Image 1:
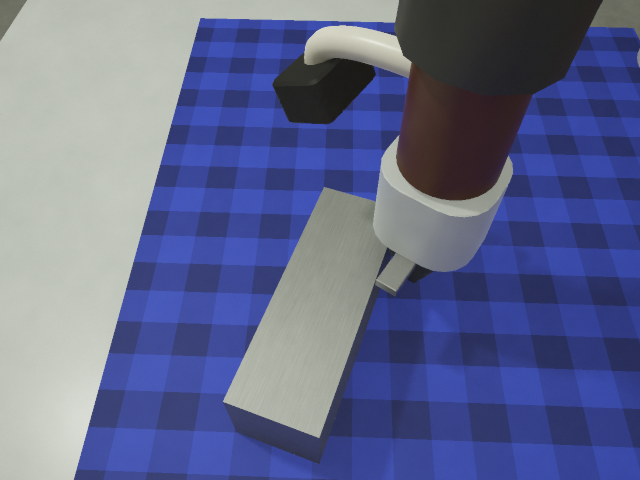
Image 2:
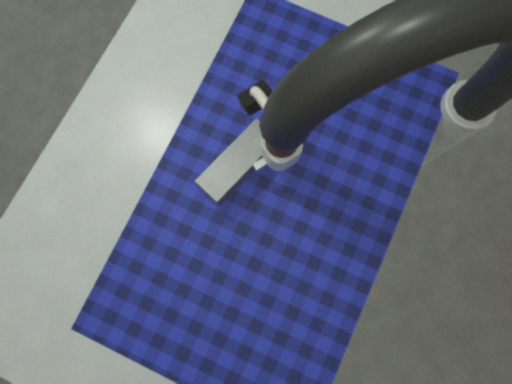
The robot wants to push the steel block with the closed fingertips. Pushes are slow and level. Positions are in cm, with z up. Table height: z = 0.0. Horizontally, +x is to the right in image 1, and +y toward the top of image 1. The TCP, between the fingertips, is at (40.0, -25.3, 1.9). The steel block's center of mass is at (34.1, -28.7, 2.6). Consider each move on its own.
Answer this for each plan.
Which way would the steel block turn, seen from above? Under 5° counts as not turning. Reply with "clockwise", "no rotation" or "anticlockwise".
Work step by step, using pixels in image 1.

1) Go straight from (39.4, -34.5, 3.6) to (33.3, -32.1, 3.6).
Center of mass: (321, 316)
Path: (429, 412) to (306, 365)
Looking along the push, its line passes 3.5 cm left of the center of mass.
Pushing on the left turns it clockwise.
Answer: clockwise

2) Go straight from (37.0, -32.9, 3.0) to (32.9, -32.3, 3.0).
Center of mass: (321, 316)
Path: (376, 385) to (299, 373)
Looking along the push, its line passes 3.7 cm left of the center of mass.
Pushing on the left turns it clockwise.
Answer: clockwise

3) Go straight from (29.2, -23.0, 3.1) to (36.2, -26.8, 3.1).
Center of mass: (321, 316)
Path: (243, 230) to (358, 283)
Looking along the push, its line passes 2.7 cm left of the center of mass.
Pushing on the left turns it clockwise.
Answer: clockwise
